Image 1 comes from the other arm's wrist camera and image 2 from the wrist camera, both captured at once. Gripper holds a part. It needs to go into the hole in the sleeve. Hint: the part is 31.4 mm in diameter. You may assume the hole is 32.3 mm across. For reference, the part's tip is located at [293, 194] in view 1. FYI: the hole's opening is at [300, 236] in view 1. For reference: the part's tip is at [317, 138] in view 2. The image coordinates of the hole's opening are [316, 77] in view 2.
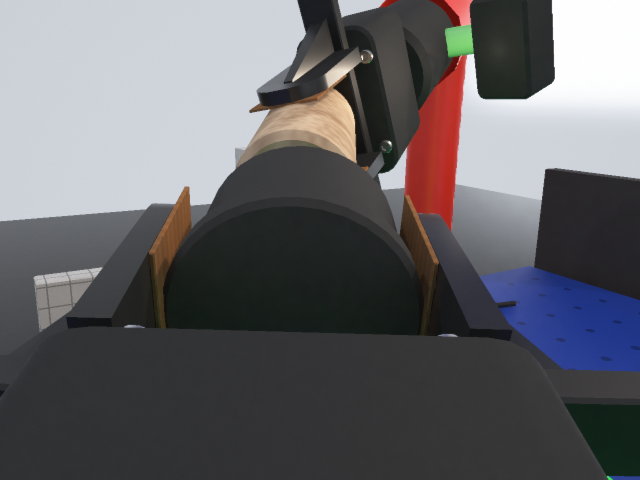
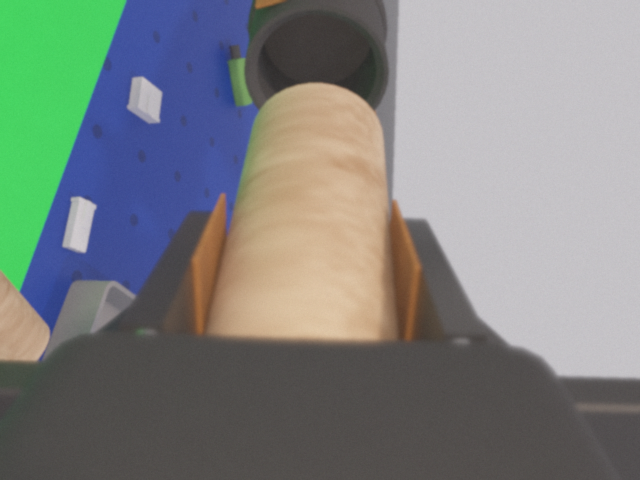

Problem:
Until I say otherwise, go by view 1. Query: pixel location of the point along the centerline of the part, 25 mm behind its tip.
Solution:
[301, 164]

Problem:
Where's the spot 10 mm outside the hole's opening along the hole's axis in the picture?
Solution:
[302, 217]

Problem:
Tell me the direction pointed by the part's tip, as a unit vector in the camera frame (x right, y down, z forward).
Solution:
[-0.05, 0.42, -0.91]

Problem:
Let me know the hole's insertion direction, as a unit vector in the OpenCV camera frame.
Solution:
[-0.01, 0.44, -0.90]

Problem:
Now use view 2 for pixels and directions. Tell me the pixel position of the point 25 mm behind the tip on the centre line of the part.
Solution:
[312, 206]

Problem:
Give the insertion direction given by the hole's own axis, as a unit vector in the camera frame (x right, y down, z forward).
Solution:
[0.01, -0.72, 0.70]

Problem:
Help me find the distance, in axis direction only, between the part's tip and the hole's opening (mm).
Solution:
24.3

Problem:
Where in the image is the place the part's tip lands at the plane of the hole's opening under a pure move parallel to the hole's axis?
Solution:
[318, 86]

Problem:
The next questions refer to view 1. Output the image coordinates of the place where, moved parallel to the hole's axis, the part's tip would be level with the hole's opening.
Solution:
[287, 236]

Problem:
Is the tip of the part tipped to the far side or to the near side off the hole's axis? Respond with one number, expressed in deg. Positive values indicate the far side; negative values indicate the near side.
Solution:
-1

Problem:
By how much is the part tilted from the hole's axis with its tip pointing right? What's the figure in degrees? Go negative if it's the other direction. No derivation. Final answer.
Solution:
-2

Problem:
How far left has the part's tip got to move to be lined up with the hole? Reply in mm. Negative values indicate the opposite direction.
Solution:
-2.7

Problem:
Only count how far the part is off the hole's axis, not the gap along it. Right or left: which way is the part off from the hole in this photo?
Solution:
It's off to the left.
